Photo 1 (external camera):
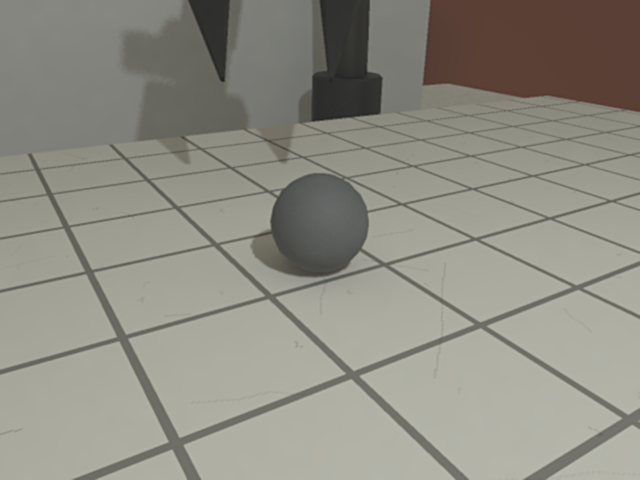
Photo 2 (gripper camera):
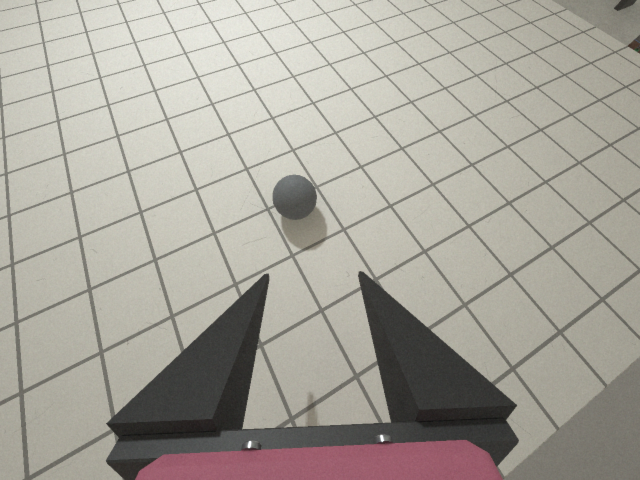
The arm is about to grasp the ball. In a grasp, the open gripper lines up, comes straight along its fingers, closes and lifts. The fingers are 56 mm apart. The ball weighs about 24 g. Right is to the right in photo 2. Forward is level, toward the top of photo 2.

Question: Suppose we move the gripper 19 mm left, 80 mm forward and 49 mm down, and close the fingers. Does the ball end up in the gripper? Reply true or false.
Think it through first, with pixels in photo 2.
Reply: Open fingertips: (265, 204) and (324, 203)
Their height above the table: 20 mm
Way in: clear.
The fingers overlap it by 17 mm from their tips.
Width at the pads: 40 mm
Once gripped, the pads press on it about 10° from head-on.
Weight: about 24 g
Center of mass: (294, 197)
The pads can hold that.
Answer: true
